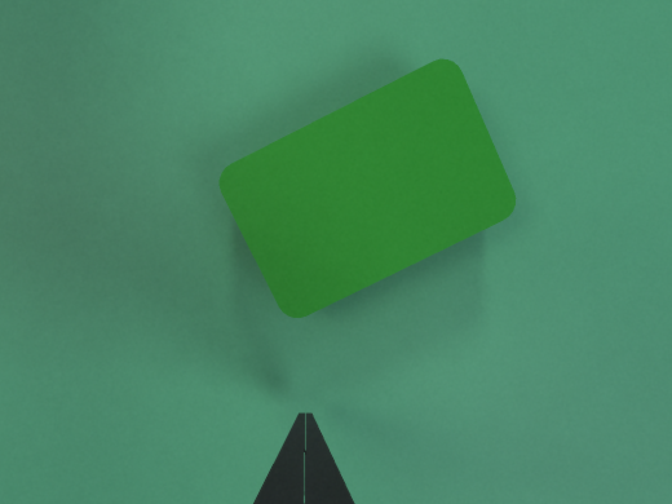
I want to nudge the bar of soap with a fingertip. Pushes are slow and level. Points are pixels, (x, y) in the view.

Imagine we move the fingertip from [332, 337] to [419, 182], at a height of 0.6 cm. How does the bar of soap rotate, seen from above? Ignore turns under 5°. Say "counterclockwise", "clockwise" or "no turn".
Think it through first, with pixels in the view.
In the view, it goes mostly up.
The center of mass is at [363, 196].
The push's line passes right of the center of mass.
Pushing up, right of the center of mass, turns it counterclockwise.
Answer: counterclockwise
